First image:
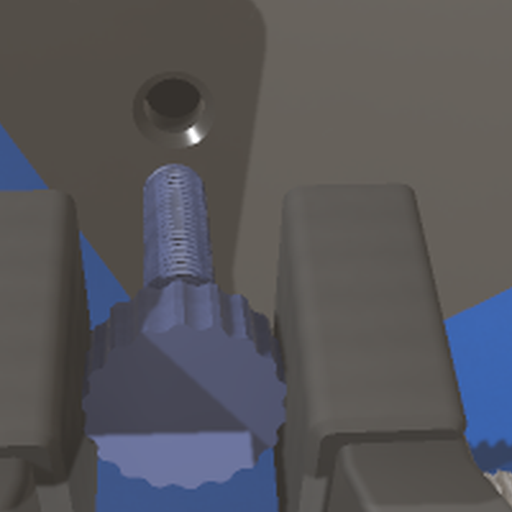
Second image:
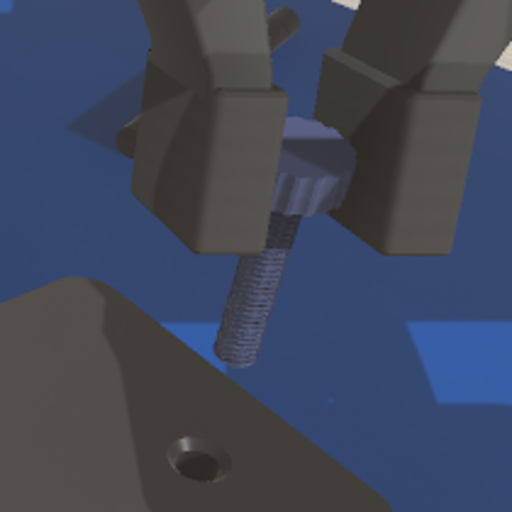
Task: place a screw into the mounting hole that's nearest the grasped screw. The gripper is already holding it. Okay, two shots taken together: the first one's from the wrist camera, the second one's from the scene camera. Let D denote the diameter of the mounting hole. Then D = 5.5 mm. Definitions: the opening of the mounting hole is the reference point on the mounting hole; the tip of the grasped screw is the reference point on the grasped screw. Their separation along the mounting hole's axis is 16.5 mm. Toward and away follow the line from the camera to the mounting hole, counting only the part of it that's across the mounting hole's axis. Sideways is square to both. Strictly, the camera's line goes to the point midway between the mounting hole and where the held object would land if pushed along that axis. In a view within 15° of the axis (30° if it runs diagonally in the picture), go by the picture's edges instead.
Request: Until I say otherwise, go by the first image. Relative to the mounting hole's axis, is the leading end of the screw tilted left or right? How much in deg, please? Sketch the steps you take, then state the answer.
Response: Leading end at (174, 190)
20 mm back along its center line: (181, 331)
If it were straight, that would be at (179, 331)
The difference has a component of 2.6 px right
At about 15.68 px/mm, that's 2.6 / 15.68 = 0.2 mm
Its back end leans asin(0.2 / 20) = 1° that way, so its leading end points left
Final answer: left, 1°
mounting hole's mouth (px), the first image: (174, 110)
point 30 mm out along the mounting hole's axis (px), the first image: (180, 278)
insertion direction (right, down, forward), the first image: [-0.10, -0.50, 0.86]
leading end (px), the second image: (234, 354)
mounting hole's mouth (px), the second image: (199, 459)
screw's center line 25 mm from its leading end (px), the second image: (290, 171)
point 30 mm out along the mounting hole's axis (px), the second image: (262, 259)
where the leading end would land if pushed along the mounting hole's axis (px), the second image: (201, 459)
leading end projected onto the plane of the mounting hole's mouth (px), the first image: (172, 110)
